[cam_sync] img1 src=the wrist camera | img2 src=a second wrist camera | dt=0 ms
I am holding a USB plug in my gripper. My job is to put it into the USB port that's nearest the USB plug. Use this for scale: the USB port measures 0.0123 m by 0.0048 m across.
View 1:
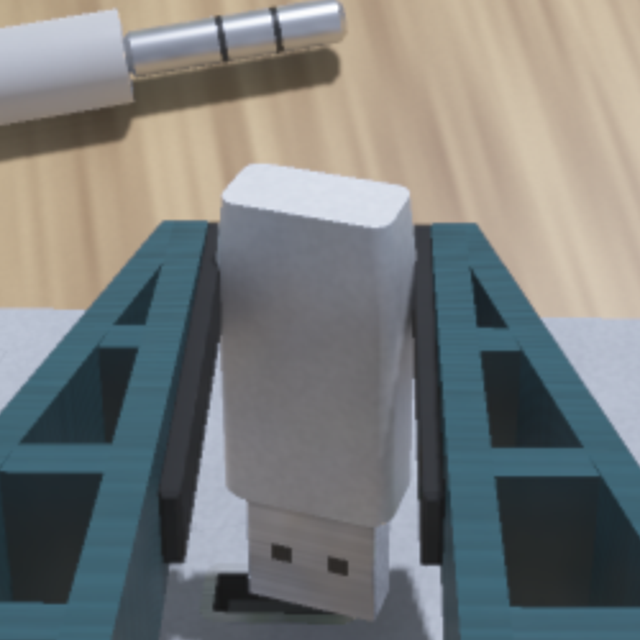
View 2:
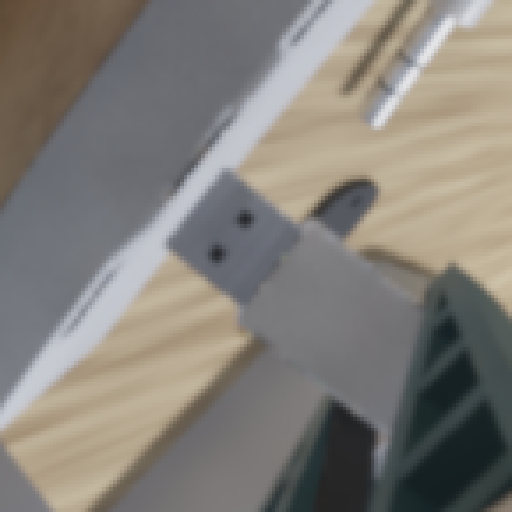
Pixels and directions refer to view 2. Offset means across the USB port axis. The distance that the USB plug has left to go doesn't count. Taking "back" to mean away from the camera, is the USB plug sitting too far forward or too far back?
too far forward

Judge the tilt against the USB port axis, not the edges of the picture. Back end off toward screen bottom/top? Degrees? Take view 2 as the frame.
Toward screen top, 2°

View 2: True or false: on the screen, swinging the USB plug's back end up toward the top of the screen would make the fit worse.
True

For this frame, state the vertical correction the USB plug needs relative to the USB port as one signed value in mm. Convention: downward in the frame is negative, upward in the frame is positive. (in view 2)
+4.5 mm

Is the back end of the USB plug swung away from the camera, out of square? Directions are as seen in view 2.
Yes
